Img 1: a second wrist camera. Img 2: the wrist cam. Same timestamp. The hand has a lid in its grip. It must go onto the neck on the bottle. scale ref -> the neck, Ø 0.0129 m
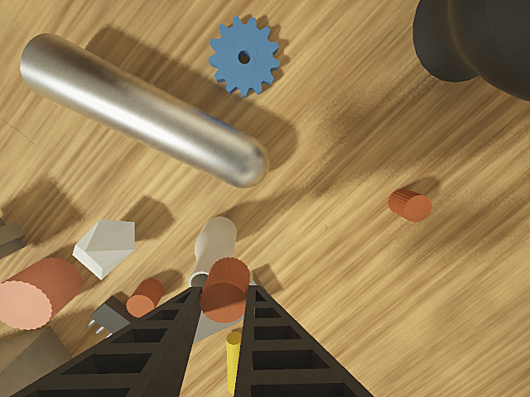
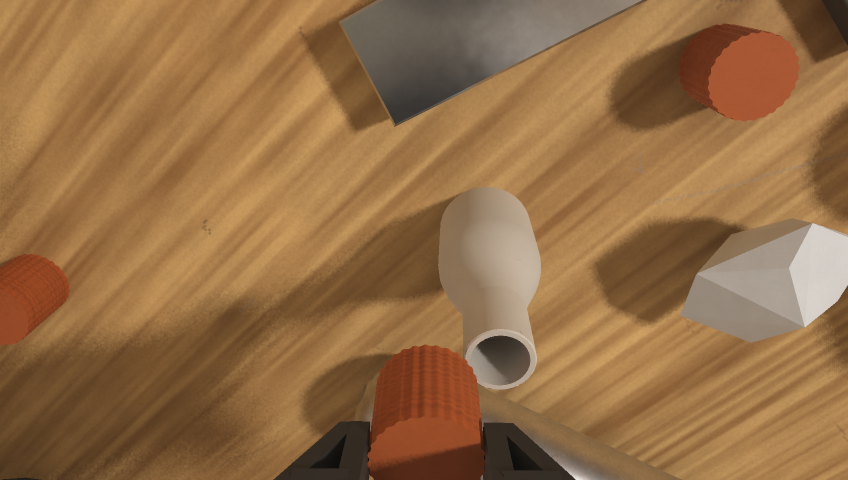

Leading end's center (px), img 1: [229, 275]
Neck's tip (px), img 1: [202, 283]
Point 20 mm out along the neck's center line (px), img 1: [191, 316]
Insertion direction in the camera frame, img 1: [-0.05, -0.26, 0.96]
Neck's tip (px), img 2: [500, 360]
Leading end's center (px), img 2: [427, 386]
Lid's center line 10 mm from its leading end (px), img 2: [426, 425]
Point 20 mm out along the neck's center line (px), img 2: [509, 442]
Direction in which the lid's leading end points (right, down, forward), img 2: [0.01, -0.41, 0.91]
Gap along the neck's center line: 1.5 mm
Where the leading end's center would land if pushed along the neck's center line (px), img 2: [427, 381]
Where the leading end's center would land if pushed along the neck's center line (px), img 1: [230, 273]
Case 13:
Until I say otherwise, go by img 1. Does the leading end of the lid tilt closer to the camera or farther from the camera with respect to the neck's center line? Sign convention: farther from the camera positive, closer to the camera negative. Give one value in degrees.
-1
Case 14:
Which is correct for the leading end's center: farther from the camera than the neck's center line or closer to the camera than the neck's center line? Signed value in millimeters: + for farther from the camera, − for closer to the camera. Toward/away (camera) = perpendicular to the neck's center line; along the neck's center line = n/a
-8.3
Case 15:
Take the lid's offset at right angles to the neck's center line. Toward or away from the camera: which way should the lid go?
Away from the camera
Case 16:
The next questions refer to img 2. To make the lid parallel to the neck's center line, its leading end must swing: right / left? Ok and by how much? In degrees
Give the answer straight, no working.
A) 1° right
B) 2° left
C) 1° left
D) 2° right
D
